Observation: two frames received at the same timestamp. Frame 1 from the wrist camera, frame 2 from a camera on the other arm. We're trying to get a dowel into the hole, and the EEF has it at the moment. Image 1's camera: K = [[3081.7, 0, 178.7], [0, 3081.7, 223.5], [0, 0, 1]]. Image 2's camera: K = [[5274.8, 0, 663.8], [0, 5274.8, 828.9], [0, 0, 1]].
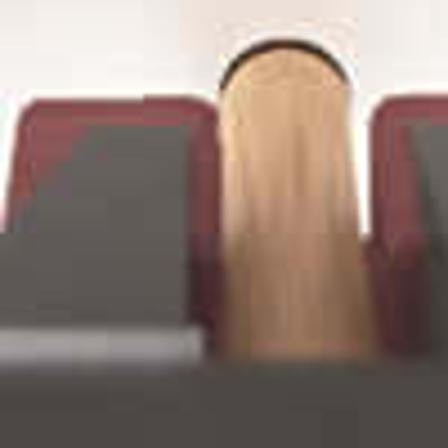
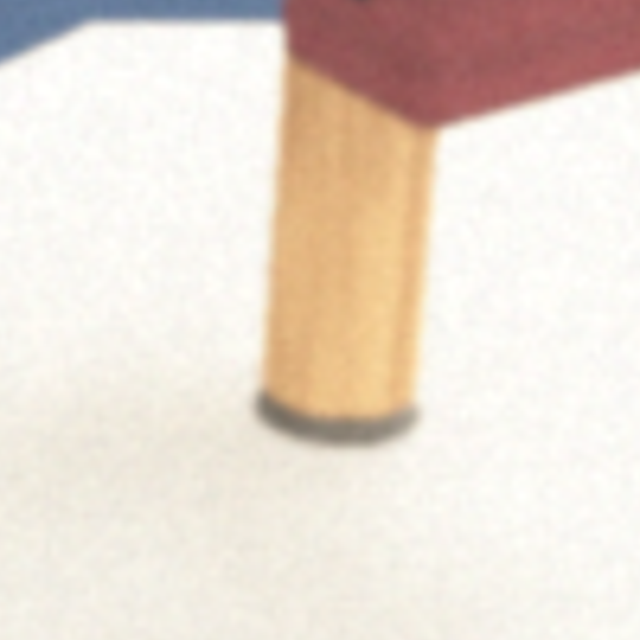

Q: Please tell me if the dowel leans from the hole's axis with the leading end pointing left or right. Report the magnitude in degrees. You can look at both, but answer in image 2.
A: 0°
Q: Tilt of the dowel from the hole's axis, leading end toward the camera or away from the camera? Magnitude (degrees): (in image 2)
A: 0°
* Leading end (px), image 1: [285, 110]
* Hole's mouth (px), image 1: [284, 100]
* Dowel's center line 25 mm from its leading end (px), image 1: [299, 323]
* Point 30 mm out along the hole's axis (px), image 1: [301, 361]
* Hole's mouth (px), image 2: [337, 408]
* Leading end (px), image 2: [339, 380]
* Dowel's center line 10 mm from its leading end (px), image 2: [356, 156]
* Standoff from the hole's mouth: 0.1 cm
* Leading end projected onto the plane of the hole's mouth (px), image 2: [337, 408]
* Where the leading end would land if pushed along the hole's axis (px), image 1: [284, 100]
